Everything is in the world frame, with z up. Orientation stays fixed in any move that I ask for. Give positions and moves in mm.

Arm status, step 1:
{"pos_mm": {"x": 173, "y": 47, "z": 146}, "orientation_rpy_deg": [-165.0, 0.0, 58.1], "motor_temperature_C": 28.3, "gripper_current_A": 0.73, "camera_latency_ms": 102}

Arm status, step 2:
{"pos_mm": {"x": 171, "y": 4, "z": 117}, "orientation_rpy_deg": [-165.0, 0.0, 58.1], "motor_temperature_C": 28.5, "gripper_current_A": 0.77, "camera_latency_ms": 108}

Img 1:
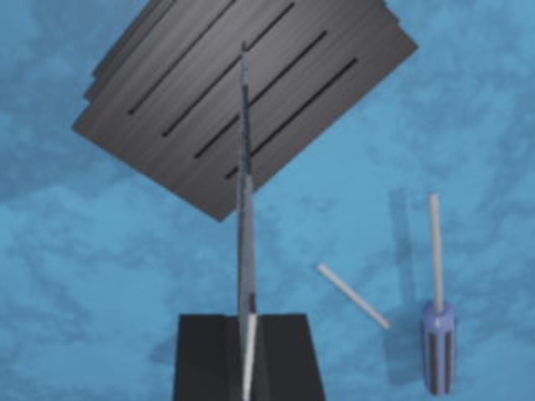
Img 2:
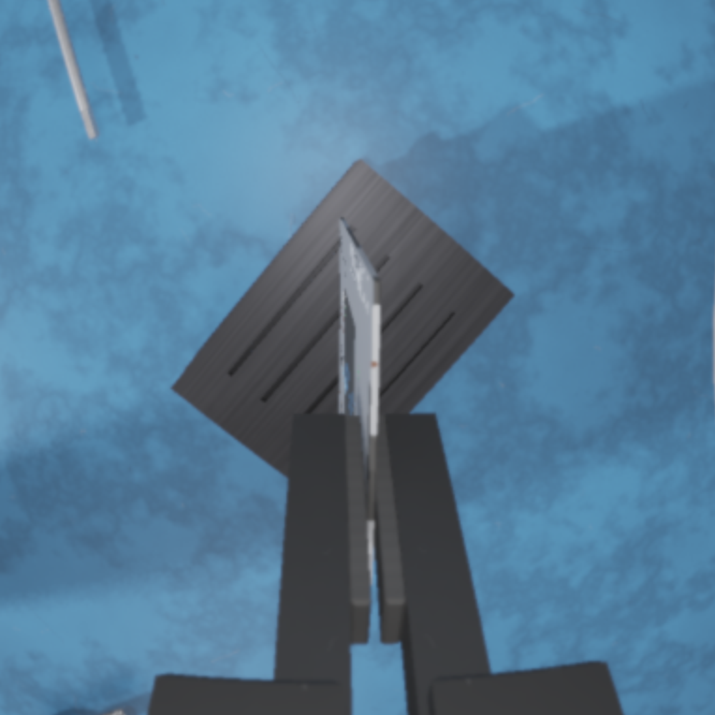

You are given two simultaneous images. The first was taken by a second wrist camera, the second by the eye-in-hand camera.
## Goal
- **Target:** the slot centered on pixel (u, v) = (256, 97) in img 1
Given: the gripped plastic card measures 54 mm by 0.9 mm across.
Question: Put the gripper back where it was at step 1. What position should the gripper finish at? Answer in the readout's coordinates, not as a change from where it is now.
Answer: {"x": 173, "y": 47, "z": 146}
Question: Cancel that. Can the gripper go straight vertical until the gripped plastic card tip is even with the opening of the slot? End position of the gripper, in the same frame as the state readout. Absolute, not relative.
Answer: {"x": 171, "y": 4, "z": 106}
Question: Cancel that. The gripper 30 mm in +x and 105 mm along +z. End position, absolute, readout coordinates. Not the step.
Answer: {"x": 201, "y": 4, "z": 222}
